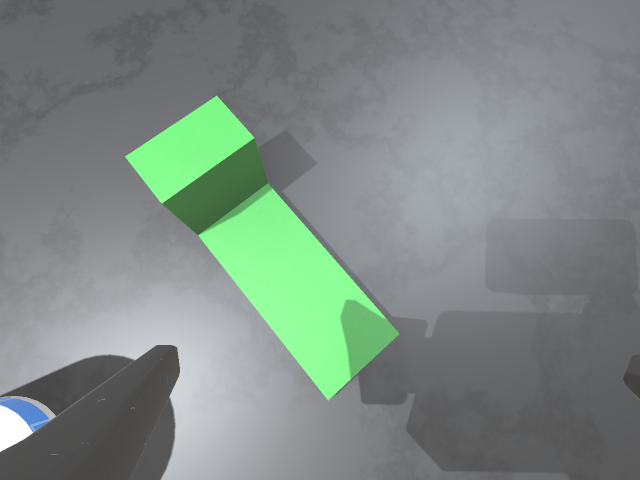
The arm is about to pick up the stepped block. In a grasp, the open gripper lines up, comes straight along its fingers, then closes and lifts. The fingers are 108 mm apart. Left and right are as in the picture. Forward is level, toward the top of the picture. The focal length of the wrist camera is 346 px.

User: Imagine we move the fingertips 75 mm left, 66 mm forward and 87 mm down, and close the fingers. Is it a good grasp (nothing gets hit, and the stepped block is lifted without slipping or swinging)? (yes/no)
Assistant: no

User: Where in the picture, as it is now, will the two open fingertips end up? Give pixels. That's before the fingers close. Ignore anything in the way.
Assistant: (110, 215) and (315, 220)
